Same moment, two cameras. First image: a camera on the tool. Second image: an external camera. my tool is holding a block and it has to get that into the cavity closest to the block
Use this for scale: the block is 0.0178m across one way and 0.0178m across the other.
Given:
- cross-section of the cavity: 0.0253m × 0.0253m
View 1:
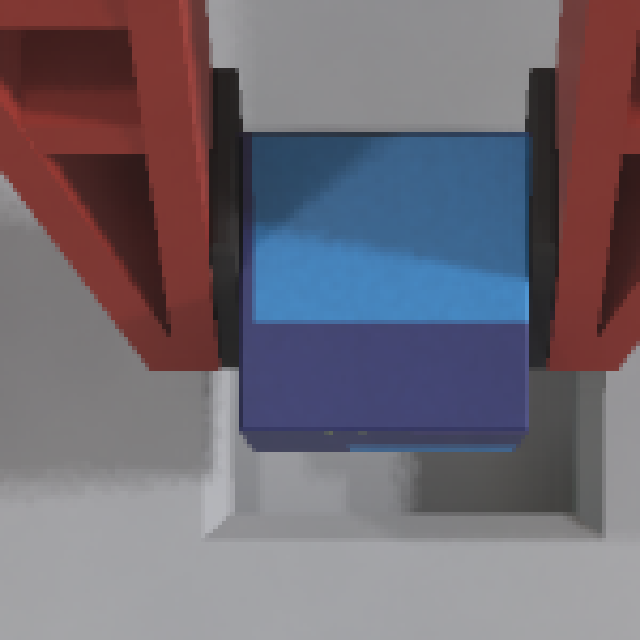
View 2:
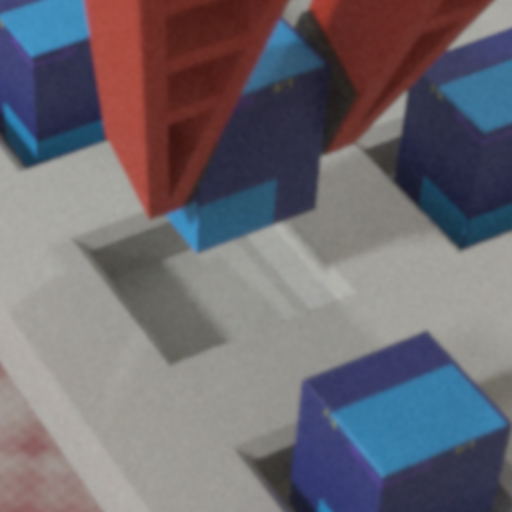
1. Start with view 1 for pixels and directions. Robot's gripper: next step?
It's lined up and straight, so push it straight in.
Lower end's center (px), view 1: (383, 319)
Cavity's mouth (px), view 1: (403, 334)
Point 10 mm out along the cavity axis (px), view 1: (404, 321)
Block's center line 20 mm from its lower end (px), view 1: (383, 287)
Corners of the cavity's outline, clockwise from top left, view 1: (225, 152), (581, 152), (578, 513), (228, 513)
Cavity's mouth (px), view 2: (211, 265)
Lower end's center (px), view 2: (222, 194)
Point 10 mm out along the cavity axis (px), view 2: (213, 208)
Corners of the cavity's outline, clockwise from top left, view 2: (87, 241), (244, 183), (338, 289), (175, 353)
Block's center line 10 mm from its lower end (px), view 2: (226, 133)
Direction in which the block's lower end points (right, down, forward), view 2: [0.05, 0.60, 0.80]
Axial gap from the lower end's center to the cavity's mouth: 11.8 mm
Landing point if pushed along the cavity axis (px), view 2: (219, 261)
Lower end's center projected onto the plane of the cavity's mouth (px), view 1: (384, 335)
